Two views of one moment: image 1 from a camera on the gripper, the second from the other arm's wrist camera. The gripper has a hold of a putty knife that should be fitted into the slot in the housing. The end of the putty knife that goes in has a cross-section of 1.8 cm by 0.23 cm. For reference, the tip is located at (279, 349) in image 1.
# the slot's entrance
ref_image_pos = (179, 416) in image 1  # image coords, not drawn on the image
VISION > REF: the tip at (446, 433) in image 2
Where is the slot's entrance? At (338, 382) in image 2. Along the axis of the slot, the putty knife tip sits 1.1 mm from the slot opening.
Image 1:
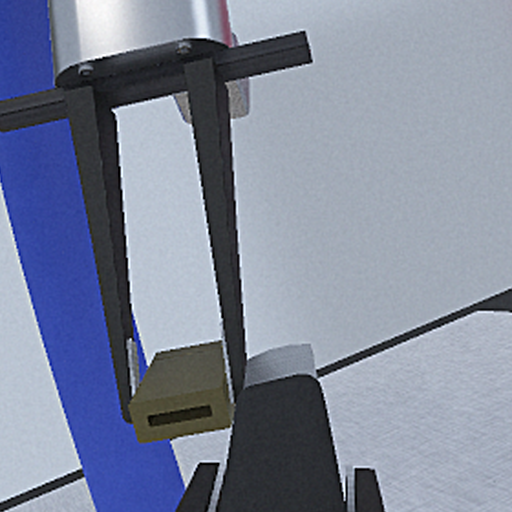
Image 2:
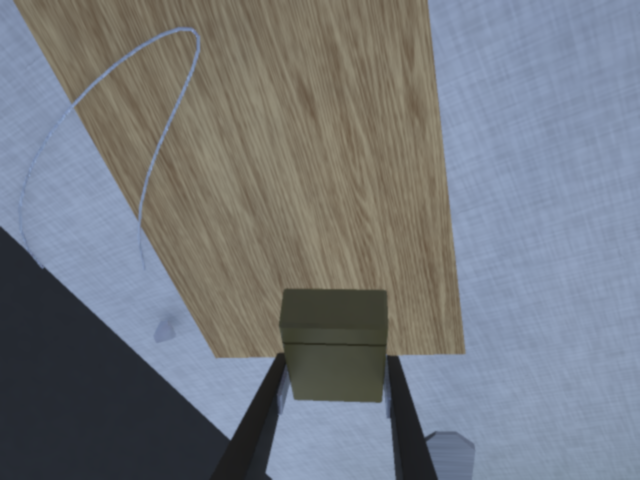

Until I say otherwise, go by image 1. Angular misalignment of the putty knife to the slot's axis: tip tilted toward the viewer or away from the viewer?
away

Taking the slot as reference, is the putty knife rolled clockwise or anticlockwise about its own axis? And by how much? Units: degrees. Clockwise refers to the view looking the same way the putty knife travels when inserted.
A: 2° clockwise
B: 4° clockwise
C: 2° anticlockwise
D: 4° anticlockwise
C

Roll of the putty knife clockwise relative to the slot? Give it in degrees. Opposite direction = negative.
-2

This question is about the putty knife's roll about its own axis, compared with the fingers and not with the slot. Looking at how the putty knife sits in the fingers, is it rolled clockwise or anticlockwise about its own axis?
anticlockwise

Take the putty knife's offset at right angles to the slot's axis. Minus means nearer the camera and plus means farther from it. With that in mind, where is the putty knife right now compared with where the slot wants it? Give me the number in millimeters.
-29.0 mm

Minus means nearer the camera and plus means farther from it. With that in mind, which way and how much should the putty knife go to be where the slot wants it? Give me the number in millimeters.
+29.0 mm

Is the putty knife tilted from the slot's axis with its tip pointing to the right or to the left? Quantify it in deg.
1° left
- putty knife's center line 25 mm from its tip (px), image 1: (280, 371)
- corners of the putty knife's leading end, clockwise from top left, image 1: (268, 349), (290, 344), (291, 348), (269, 353)
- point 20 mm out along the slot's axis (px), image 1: (167, 447)
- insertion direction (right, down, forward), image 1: [0.08, -0.23, 0.97]
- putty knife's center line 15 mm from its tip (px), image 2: (444, 457)
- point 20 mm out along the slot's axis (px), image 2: (339, 409)
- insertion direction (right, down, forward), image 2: [-0.05, -0.69, -0.72]
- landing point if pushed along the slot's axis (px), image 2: (446, 431)
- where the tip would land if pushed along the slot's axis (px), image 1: (280, 347)

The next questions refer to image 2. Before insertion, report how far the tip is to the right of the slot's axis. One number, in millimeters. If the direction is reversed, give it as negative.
35.2

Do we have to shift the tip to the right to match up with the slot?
no
